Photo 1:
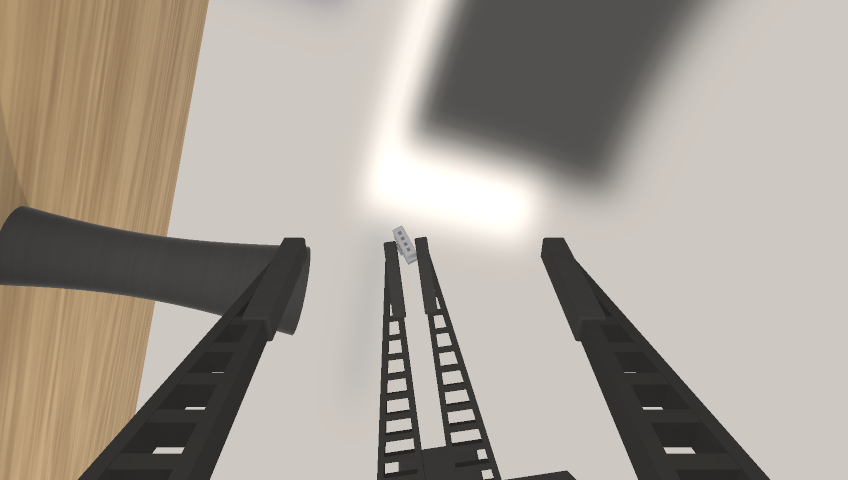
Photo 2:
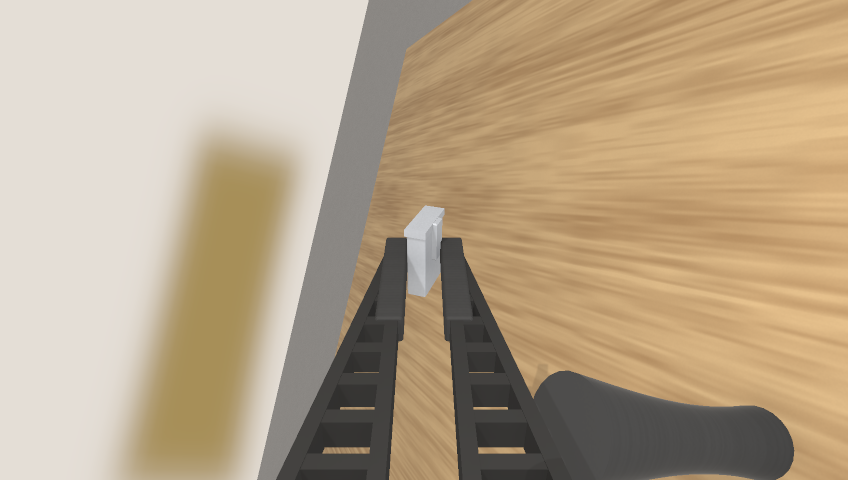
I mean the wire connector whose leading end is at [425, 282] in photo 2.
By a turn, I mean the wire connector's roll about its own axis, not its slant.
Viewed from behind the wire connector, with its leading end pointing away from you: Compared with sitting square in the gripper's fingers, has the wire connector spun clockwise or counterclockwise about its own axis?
clockwise
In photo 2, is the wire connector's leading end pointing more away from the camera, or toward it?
away
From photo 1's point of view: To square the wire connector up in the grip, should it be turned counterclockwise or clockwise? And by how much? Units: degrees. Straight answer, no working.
clockwise, 20 degrees
